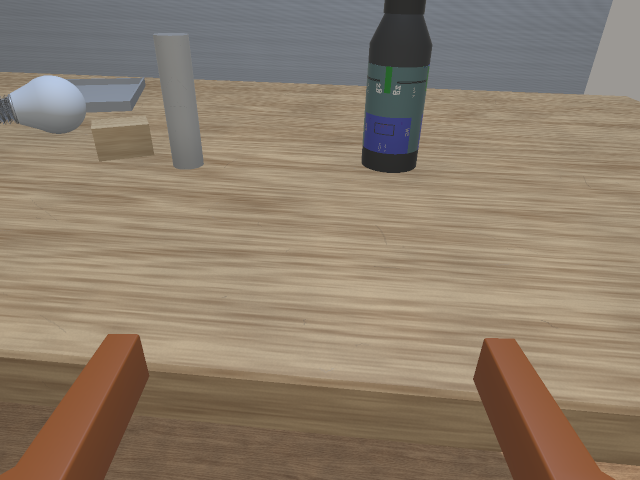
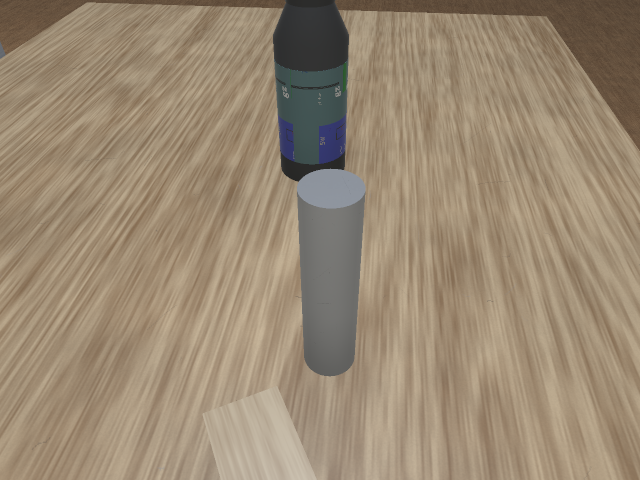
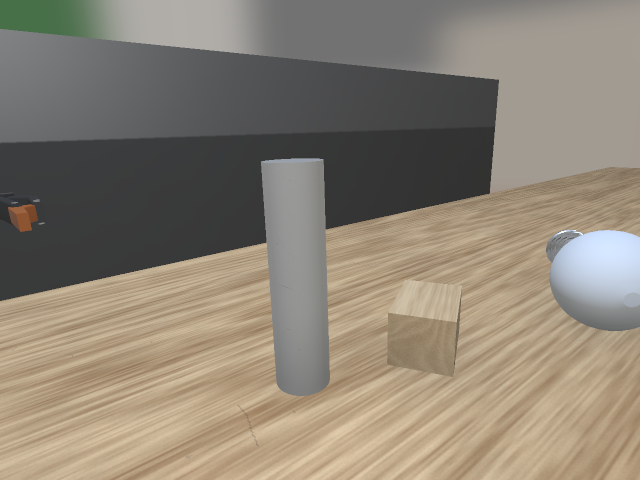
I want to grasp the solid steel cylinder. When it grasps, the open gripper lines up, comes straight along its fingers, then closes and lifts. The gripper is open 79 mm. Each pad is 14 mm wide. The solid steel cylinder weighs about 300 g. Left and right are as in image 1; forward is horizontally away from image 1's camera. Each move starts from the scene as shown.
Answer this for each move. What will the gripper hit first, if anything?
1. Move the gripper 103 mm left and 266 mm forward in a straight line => Nothing
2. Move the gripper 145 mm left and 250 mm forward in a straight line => The solid steel cylinder
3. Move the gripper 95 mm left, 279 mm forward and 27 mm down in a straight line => The table
